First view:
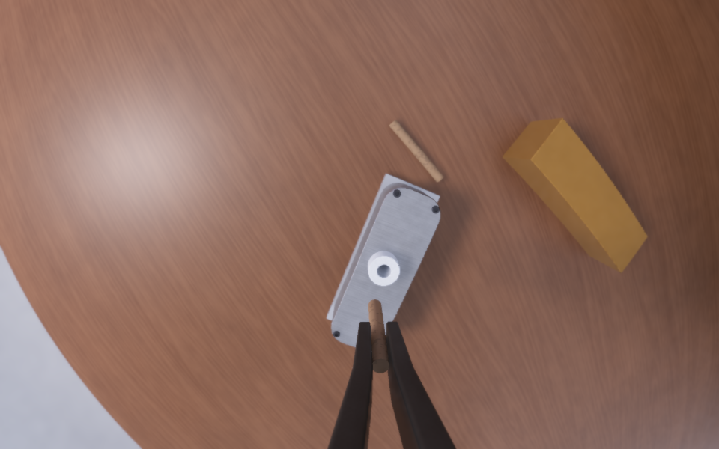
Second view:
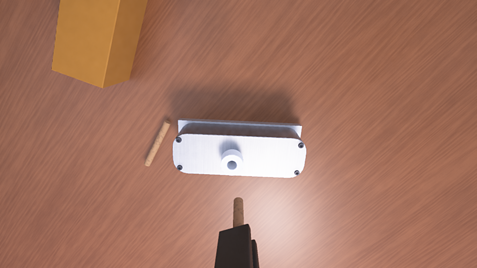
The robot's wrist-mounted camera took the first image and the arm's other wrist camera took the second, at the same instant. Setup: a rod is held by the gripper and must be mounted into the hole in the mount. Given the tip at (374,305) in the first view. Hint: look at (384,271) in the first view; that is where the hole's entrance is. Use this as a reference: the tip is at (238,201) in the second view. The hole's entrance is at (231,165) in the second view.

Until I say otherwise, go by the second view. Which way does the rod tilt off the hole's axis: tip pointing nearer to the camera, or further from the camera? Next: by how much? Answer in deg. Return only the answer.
0.0°
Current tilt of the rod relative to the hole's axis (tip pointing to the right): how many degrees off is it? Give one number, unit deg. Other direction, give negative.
0.0
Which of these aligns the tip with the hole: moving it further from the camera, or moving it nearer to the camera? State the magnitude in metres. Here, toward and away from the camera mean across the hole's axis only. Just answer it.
Nearer, 0.005 m
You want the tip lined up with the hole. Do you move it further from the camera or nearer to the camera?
Nearer
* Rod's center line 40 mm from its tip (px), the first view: (379,351)
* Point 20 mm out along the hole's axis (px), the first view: (386,284)
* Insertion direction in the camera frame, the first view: [0.00, -0.21, 0.98]
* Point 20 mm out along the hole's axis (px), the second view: (231,178)
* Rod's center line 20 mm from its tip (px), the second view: (238,222)
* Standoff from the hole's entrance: 0.038 m
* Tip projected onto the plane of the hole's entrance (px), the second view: (238,171)
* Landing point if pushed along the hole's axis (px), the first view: (372,276)
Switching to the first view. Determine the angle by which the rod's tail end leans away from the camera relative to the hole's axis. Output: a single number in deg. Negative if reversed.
0.0
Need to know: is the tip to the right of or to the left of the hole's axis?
Left
